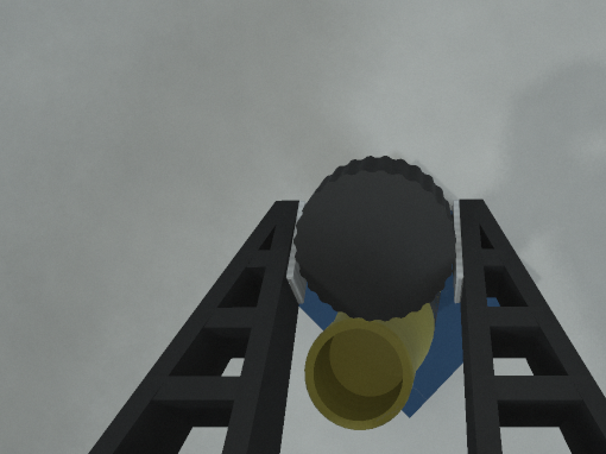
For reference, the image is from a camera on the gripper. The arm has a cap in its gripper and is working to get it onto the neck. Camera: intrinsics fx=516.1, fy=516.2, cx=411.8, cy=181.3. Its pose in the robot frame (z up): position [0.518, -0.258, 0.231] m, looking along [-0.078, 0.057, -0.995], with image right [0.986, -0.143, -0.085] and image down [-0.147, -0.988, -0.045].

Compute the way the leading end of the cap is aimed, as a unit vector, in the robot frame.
[-0.02, 0.32, -0.95]
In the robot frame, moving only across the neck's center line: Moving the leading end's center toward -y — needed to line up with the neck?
Yes
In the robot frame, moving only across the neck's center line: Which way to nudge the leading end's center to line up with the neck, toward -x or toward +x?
-x
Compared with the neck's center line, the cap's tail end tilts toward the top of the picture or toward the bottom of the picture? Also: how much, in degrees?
18 degrees down
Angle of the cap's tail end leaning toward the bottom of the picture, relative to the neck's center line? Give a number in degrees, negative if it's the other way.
18
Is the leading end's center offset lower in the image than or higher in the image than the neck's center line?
Higher
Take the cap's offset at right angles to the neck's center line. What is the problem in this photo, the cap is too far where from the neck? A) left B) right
B
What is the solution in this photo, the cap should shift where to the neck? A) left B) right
A
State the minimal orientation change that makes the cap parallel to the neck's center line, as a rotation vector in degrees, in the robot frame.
[-19, -1, 0]
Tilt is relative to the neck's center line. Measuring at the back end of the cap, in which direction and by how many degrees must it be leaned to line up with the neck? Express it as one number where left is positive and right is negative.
+4°
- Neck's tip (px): (357, 374)
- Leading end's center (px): (379, 226)
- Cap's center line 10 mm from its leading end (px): (375, 246)
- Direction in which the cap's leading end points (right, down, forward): [0.02, -0.27, 0.96]
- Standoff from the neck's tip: 10 mm
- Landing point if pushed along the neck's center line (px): (386, 224)
